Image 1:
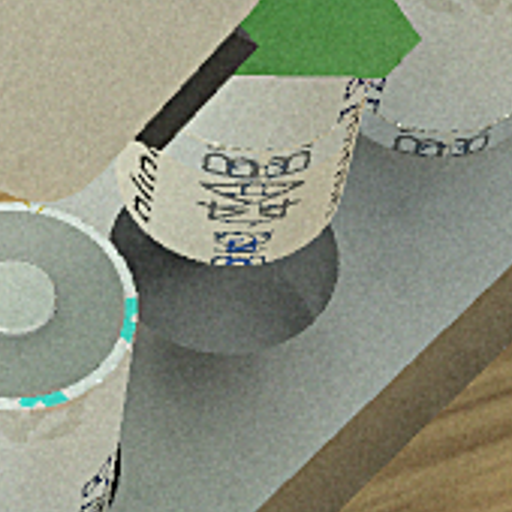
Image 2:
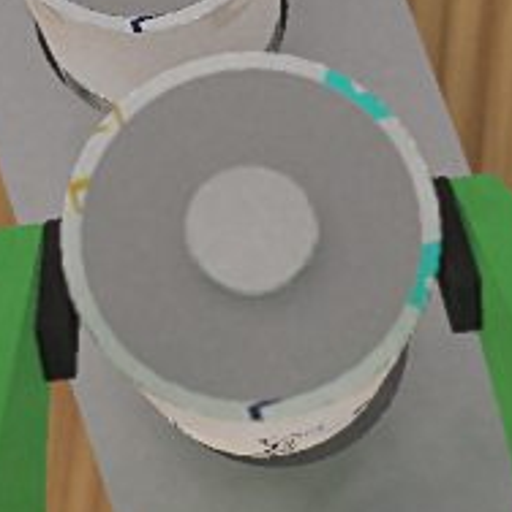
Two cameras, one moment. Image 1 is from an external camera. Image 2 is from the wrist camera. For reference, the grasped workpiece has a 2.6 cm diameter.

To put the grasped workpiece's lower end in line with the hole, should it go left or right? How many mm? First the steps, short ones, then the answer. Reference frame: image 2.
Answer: Tip at (262, 322), hole at (278, 337)
Gap along the axis ≈ 14.7 mm
Pushed straight in, it lands at (264, 340)
Its miss has a component of 14.1 px left
Scale that way ≈ 9.49 px/mm
Offset = 14.1 / 9.49 = 1.5 mm
=> right, 1.5 mm

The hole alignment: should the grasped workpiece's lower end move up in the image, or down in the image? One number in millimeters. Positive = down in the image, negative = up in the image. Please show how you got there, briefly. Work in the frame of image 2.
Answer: Tip at (262, 322), hole at (278, 337)
Gap along the axis ≈ 14.7 mm
Pushed straight in, it lands at (264, 340)
Its miss has a component of 3.1 px down in the image
Scale that way ≈ 9.36 px/mm
Offset = 3.1 / 9.36 = 0.3 mm
=> -0.3
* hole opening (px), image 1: (223, 256)
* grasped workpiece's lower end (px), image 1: (229, 173)
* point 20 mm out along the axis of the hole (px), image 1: (243, 153)
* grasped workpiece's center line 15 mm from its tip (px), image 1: (244, 90)
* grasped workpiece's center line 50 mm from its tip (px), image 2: (252, 232)
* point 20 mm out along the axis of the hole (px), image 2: (277, 312)
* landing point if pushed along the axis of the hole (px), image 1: (214, 248)
